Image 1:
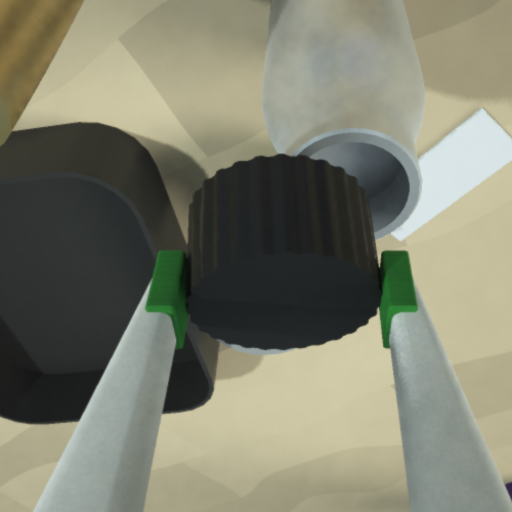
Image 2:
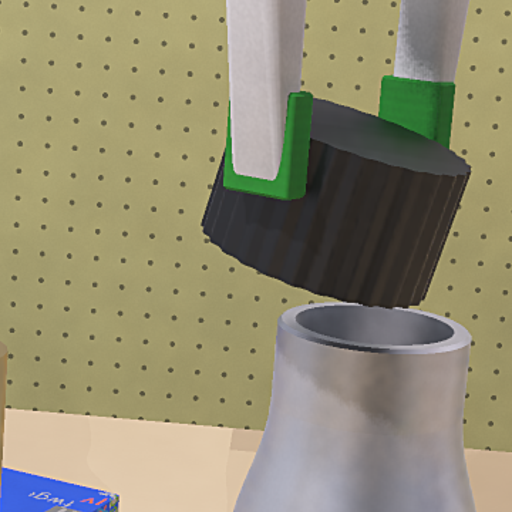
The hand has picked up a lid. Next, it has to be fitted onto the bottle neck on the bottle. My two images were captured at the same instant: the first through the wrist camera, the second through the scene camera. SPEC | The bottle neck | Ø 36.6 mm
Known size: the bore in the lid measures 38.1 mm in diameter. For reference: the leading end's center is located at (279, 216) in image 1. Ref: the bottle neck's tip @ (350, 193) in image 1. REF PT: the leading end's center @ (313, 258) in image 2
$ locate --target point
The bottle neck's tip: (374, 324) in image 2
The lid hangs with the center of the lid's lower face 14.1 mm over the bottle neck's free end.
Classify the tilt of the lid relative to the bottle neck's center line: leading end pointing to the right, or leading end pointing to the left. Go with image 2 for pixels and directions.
Left

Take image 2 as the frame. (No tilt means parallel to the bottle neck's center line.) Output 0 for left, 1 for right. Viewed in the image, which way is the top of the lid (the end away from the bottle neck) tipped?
1

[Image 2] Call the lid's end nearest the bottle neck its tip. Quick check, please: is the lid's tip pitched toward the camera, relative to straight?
No

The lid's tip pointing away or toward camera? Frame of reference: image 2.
away

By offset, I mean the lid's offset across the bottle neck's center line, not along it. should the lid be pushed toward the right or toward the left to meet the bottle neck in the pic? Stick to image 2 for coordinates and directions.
toward the right

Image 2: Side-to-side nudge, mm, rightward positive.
12 mm

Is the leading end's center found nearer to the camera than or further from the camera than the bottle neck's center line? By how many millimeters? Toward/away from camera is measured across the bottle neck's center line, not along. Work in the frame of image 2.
Nearer, 13 mm
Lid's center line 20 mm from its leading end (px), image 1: (284, 289)
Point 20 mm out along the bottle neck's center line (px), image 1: (354, 245)
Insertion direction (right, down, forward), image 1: [0.00, -0.71, 0.70]
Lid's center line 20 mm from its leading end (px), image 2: (349, 154)
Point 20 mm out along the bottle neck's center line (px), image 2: (384, 219)
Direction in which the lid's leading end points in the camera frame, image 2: [-0.30, 0.91, 0.28]
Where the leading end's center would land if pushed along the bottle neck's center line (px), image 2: (307, 335)
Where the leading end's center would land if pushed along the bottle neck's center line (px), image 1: (281, 180)

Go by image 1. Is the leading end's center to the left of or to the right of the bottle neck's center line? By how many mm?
Left, 17 mm
